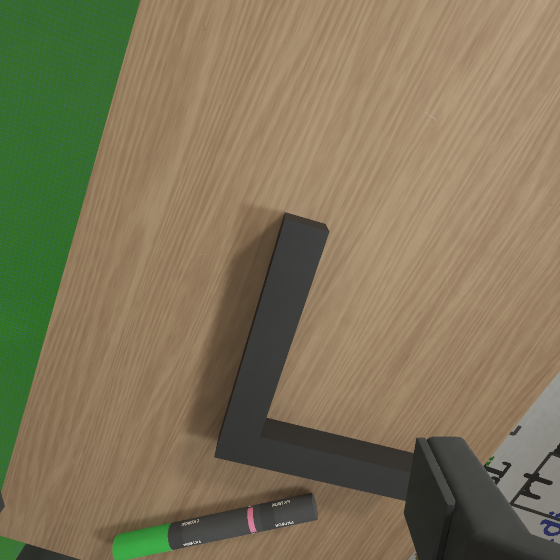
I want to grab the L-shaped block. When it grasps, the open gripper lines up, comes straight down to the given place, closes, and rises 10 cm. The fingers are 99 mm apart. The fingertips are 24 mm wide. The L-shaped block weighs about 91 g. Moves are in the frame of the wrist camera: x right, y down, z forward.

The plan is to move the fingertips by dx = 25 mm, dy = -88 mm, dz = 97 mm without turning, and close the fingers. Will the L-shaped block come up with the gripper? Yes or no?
No

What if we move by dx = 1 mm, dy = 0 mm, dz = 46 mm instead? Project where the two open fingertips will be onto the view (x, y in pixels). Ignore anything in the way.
(90, 406) and (369, 411)
